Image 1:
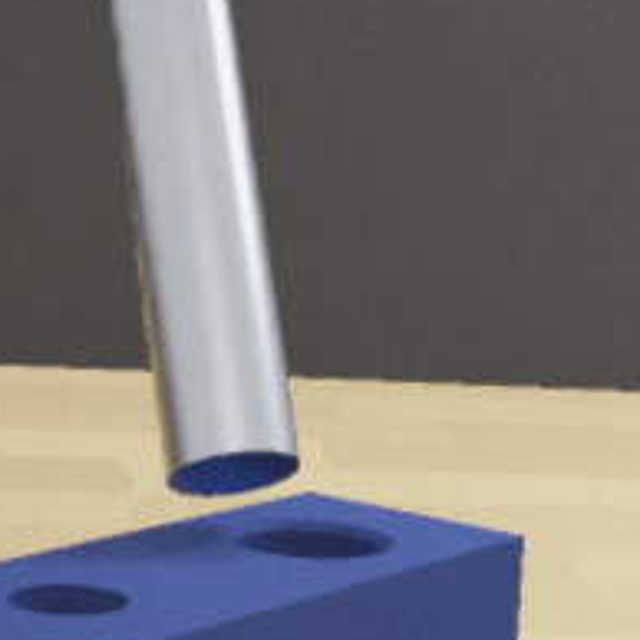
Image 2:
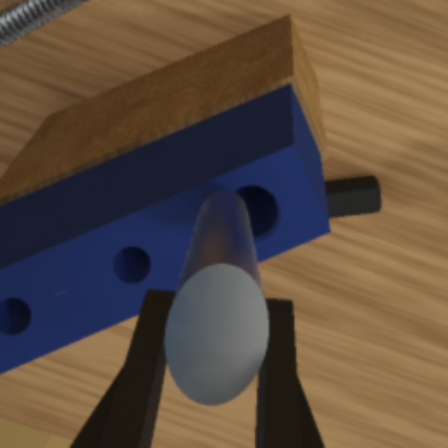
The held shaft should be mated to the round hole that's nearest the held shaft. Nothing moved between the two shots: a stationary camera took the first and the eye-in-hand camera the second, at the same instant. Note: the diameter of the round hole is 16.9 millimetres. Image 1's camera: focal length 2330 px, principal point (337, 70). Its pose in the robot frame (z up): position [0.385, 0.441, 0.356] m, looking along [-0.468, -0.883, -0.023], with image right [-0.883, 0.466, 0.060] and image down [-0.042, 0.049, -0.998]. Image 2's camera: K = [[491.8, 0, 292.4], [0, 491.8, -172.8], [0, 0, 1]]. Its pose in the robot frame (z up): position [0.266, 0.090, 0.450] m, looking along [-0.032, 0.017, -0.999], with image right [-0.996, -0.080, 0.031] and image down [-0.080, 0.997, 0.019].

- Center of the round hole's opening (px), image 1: (308, 538)
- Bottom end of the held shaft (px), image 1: (233, 474)
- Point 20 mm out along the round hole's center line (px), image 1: (319, 358)
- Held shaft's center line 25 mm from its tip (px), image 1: (204, 267)
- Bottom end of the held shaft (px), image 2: (222, 220)
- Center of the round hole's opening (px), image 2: (250, 214)
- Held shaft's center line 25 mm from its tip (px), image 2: (222, 238)
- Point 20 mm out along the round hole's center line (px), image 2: (246, 273)
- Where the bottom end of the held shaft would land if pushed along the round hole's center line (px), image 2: (225, 202)
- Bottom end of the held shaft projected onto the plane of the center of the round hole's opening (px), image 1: (229, 535)
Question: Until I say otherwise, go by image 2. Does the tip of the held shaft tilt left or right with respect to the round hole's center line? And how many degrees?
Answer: Left, 2 degrees
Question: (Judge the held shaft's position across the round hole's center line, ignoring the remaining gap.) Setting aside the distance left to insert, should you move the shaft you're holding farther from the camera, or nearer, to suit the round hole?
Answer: Farther
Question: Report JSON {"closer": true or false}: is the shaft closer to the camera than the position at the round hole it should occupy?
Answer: {"closer": true}
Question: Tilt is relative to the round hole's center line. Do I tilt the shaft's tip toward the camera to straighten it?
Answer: Yes.
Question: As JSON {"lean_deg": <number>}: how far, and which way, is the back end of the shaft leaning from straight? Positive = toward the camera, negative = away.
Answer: {"lean_deg": 32}
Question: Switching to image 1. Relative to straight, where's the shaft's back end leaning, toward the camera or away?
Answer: It's leaning away from the camera.
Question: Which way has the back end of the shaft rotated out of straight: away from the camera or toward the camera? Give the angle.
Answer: Away from the camera, 30°
